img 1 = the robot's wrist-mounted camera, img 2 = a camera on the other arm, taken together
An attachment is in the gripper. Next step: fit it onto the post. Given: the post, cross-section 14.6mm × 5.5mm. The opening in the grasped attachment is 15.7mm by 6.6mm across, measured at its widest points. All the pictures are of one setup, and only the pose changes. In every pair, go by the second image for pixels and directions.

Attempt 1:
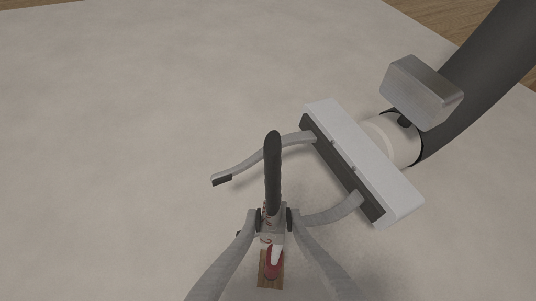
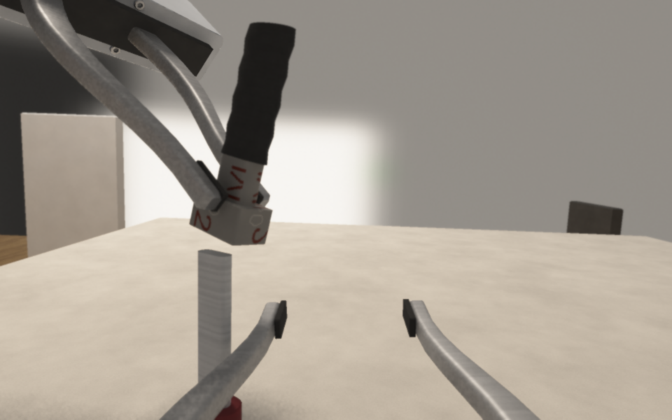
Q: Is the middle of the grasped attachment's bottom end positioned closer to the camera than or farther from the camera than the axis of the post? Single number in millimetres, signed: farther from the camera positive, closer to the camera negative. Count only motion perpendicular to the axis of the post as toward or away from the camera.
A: 3.7
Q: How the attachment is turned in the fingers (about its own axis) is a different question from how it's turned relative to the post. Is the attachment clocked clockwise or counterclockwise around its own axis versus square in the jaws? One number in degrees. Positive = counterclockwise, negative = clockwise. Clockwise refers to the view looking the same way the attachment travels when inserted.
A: -7
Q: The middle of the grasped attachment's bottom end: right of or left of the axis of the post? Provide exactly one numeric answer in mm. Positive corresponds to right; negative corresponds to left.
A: 4.1
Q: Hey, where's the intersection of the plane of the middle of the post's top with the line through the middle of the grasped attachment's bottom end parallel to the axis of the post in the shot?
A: [226, 250]
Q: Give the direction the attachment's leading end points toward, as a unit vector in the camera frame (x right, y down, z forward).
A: [-0.24, 0.96, 0.13]

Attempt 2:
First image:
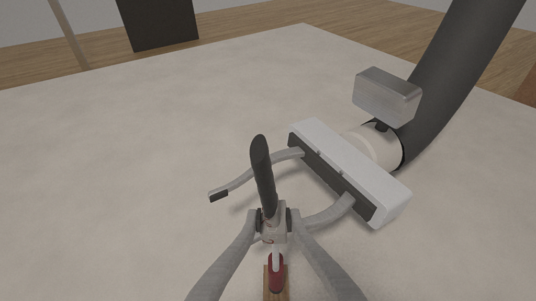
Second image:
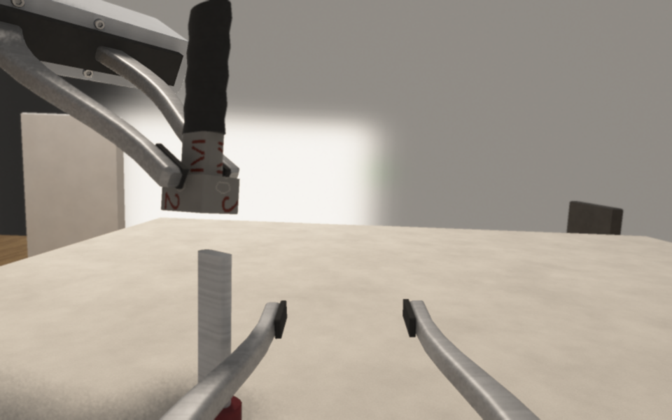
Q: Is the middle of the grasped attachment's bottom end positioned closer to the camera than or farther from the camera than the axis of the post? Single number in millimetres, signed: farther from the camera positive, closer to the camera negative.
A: 6.3
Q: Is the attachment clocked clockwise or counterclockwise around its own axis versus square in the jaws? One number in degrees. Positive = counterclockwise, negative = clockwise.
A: -3
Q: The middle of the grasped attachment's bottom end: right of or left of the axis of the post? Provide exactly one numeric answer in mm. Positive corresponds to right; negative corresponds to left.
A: -5.2
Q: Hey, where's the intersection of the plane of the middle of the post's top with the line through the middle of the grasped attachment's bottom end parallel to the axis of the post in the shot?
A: [199, 249]
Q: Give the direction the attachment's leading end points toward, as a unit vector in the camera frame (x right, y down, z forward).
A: [-0.05, 1.00, 0.00]
